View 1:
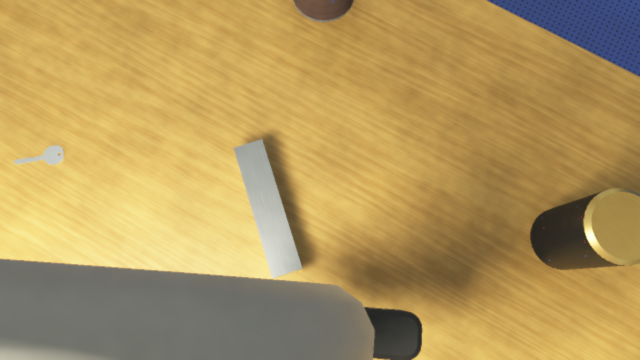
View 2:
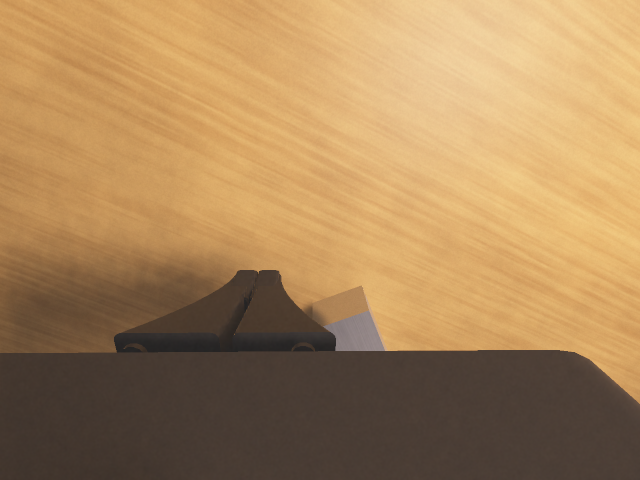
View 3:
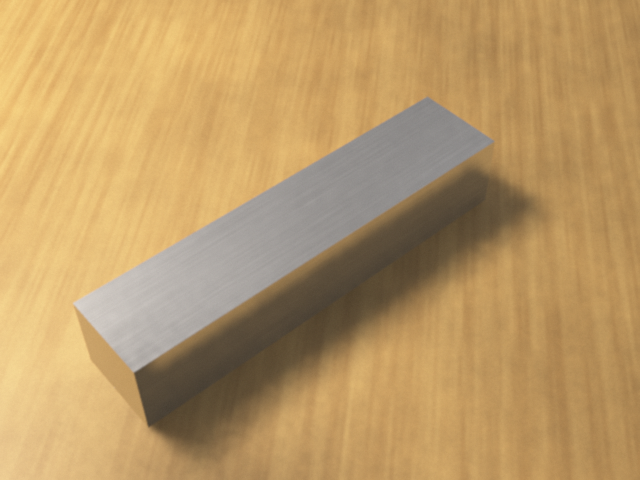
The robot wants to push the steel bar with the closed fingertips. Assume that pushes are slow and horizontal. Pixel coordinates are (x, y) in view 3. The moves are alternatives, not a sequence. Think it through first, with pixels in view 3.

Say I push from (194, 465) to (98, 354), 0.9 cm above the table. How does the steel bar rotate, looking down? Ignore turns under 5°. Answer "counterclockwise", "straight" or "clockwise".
Center of mass: (301, 245)
Looking along the push, its line passes 7.0 cm left of the center of mass.
Pushing on the left turns it clockwise.
Answer: clockwise

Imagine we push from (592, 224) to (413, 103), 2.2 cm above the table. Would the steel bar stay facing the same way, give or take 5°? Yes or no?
Center of mass: (301, 245)
Looking along the push, its line passes 7.0 cm right of the center of mass.
Pushing on the right turns it counterclockwise.
Answer: No

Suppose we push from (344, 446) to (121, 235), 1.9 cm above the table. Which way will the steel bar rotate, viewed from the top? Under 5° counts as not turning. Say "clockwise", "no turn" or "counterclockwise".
Center of mass: (301, 245)
Looking along the push, its line passes 4.2 cm left of the center of mass.
Pushing on the left turns it clockwise.
Answer: clockwise

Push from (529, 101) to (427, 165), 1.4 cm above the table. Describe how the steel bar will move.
Center of mass: (301, 245)
The line of the push goes through the center of mass.
That leaves almost no lever to turn it.
Answer: It slides along with almost no turn.

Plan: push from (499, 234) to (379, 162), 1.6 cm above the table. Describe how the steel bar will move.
Center of mass: (301, 245)
Looking along the push, its line passes 4.5 cm right of the center of mass.
Pushing on the right turns it counterclockwise.
Answer: It slides, and turns counterclockwise by about 25° (seen from above).

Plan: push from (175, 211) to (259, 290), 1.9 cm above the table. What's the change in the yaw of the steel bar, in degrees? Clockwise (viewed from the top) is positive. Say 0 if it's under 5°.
Center of mass: (301, 245)
Looking along the push, its line passes 2.4 cm right of the center of mass.
Pushing on the right turns it counterclockwise.
Answer: -27

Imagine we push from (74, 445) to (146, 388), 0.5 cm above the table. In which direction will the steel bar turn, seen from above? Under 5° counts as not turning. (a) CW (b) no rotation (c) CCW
Center of mass: (301, 245)
The line of the push goes through the center of mass.
That leaves almost no lever to turn it.
Answer: b

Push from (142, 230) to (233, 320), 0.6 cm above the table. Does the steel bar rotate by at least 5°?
Center of mass: (301, 245)
Looking along the push, its line passes 3.1 cm right of the center of mass.
Pushing on the right turns it counterclockwise.
Answer: Yes.
